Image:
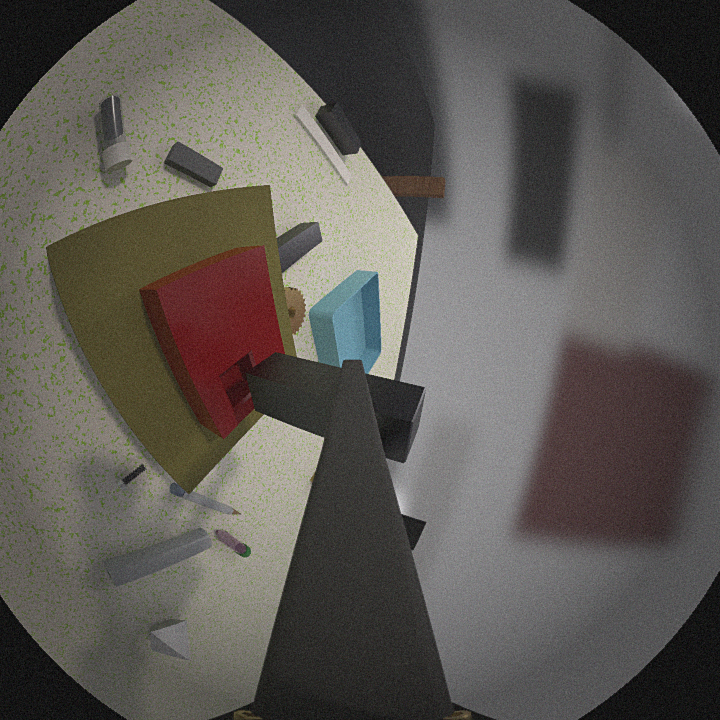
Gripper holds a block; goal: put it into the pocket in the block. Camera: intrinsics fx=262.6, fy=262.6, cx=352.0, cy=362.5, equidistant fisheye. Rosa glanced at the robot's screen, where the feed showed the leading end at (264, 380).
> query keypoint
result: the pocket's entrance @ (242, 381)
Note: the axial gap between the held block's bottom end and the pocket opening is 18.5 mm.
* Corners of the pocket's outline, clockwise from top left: (221, 377), (250, 353), (260, 385), (235, 408)
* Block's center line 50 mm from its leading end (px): (361, 410)
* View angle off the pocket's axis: 45°
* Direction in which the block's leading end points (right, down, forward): [-0.91, -0.20, 0.37]
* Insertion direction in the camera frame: [-0.89, -0.22, 0.39]
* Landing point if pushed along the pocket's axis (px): (239, 371)
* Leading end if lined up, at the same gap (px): (267, 391)
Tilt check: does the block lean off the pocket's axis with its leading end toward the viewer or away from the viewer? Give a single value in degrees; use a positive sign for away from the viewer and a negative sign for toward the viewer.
-1
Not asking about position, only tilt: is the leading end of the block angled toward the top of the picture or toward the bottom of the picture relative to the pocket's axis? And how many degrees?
Down, 1°
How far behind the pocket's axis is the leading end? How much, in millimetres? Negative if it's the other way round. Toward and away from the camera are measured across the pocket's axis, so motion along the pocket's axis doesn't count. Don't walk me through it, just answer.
-5
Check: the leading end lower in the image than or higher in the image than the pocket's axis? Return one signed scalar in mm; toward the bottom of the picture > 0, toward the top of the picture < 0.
-4
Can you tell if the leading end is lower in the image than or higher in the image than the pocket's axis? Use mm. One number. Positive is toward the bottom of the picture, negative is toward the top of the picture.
-4
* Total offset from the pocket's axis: 6 mm
